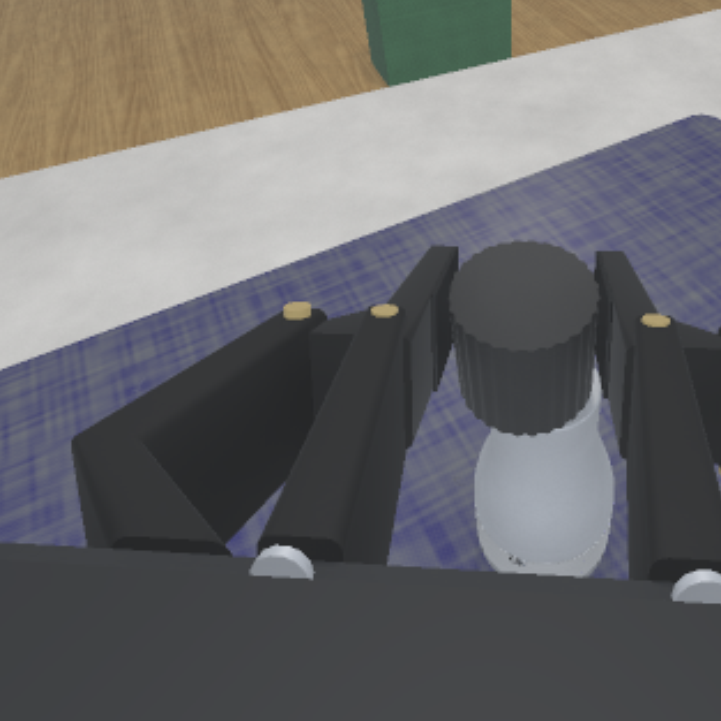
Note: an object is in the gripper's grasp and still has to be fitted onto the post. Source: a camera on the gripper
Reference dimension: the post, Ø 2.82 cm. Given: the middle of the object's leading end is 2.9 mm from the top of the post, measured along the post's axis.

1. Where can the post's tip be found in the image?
[546, 383]

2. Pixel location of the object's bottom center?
[525, 377]

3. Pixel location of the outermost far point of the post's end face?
[546, 342]

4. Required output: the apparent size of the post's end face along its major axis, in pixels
105 px

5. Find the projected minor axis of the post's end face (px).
86 px

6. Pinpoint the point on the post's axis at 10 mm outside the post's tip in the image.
[547, 358]

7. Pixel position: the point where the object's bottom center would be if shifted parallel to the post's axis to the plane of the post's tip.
[525, 384]

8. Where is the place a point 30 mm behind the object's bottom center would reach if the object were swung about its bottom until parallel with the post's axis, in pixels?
[525, 293]

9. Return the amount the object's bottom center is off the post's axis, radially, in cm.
0.54 cm
